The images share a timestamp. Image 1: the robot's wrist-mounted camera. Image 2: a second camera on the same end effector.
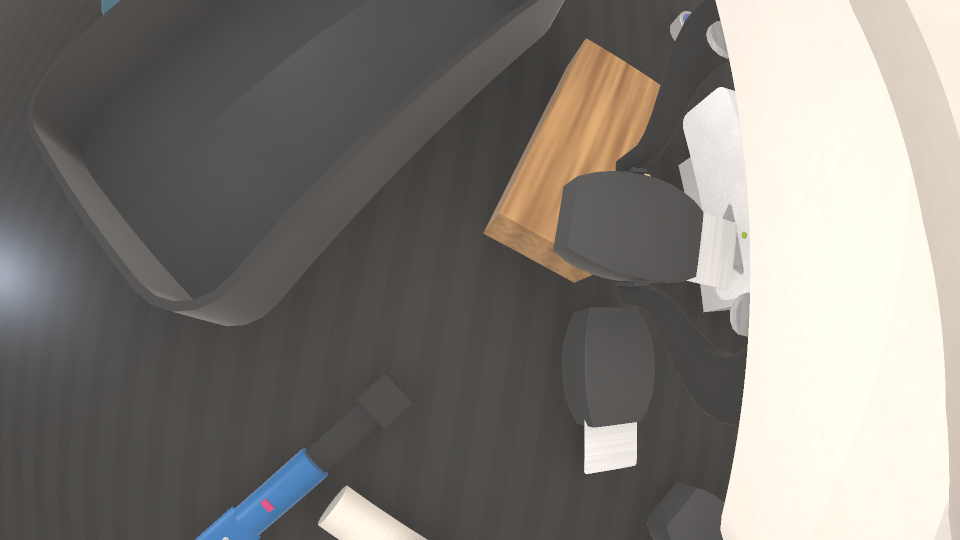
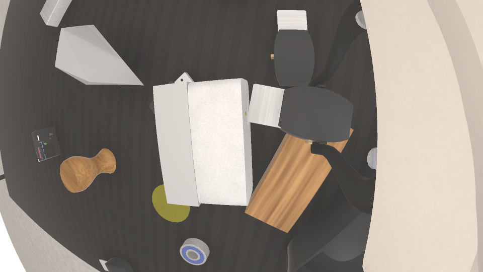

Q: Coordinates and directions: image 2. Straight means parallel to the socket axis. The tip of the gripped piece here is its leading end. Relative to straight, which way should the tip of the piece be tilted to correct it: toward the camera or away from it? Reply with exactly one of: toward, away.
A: away
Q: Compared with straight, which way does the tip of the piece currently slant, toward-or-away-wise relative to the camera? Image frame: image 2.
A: Toward the camera
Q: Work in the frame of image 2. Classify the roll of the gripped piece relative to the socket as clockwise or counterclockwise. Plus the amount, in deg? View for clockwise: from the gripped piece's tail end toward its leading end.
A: 11° clockwise
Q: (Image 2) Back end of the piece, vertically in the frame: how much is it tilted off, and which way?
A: 13°, down
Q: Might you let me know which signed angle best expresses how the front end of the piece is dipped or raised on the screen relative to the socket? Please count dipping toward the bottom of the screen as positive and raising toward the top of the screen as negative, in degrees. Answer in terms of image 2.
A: -13°
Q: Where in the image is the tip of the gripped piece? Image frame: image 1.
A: [729, 257]
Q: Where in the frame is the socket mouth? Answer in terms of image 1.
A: [730, 240]
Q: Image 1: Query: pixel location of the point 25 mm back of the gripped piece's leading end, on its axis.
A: [663, 238]
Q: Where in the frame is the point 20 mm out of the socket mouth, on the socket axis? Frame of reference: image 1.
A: [684, 238]
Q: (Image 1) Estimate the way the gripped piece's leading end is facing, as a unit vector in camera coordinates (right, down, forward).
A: [0.98, 0.19, 0.09]
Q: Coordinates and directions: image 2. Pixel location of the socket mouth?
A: [247, 112]
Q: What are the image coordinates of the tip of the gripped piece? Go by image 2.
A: [250, 102]
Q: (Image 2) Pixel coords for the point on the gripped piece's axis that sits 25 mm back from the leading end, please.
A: [296, 111]
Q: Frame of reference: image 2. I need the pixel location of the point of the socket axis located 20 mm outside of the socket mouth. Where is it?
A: [284, 111]
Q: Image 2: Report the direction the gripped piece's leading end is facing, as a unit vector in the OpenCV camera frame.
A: [-0.98, -0.19, 0.07]
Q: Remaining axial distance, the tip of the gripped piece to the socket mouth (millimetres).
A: 1.9 mm
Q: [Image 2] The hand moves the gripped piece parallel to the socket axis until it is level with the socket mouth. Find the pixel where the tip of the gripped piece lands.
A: [246, 103]
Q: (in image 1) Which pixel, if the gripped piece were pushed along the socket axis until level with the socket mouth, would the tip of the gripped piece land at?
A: [733, 257]
